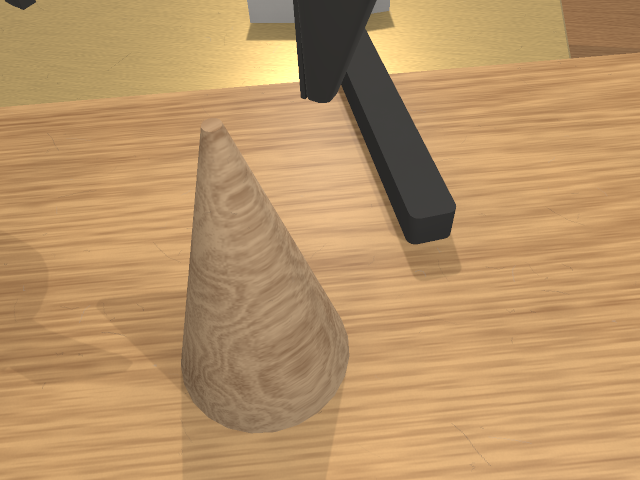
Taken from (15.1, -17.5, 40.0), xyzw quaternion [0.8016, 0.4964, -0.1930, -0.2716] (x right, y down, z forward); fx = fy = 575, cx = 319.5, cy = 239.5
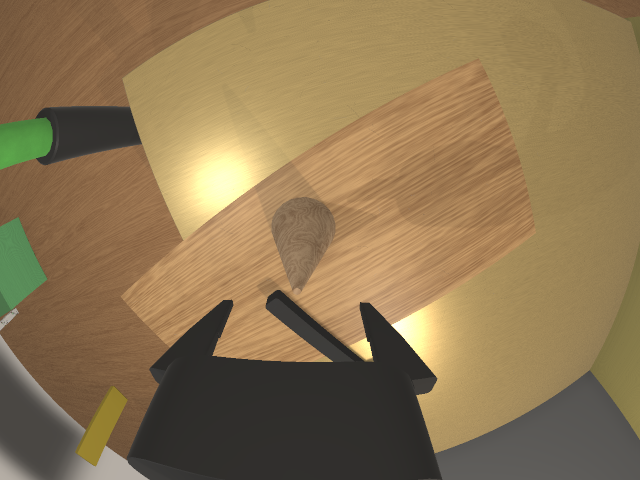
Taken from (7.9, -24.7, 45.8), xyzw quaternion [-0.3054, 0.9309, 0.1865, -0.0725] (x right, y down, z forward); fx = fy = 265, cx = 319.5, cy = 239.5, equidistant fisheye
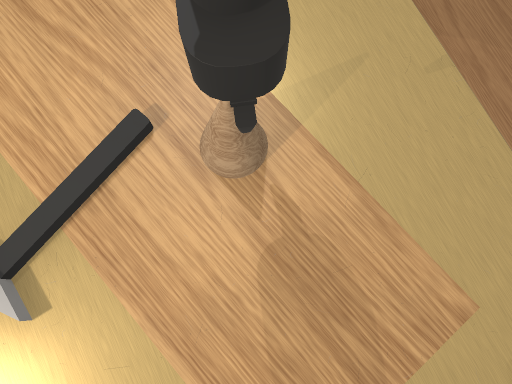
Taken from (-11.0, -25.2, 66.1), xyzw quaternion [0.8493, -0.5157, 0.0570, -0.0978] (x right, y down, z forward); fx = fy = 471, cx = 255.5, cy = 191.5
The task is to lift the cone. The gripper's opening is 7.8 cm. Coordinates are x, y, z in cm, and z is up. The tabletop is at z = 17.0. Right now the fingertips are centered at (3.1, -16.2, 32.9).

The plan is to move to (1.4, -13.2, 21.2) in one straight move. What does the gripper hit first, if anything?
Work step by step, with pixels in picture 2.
Path of the gripper's tip: (295, 304) to (299, 263)
Height above the table: 15.9 cm to 4.2 cm
After 10.1 cm, the body of the gripper hits the cone at (296, 294).
Answer: The cone

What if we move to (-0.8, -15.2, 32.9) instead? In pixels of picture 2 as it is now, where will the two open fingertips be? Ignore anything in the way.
(276, 339) and (391, 338)

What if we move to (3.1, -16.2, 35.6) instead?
(221, 330) and (366, 334)
